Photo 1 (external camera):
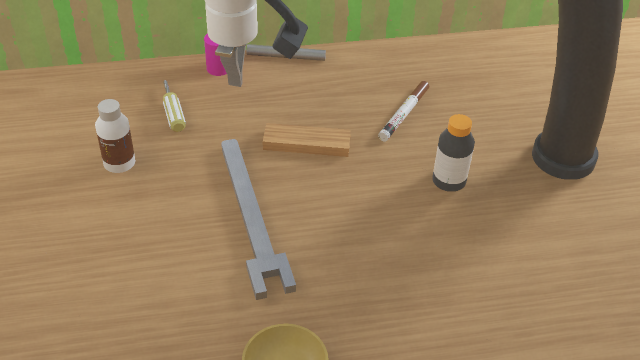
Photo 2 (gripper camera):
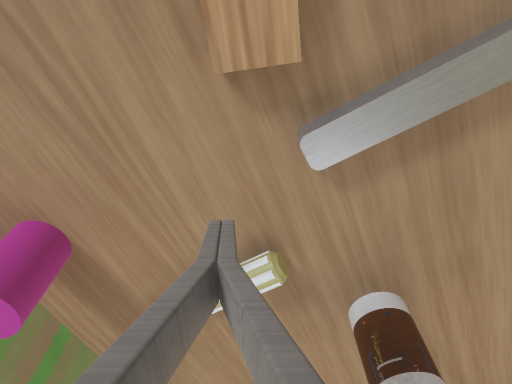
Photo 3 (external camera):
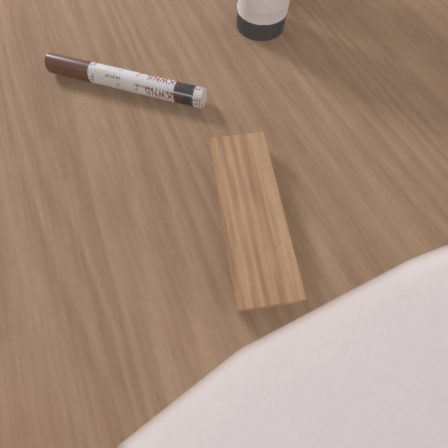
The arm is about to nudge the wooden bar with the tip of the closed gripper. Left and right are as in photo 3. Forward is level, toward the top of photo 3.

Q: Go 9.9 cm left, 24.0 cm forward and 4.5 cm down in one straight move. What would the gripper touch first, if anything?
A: Nothing
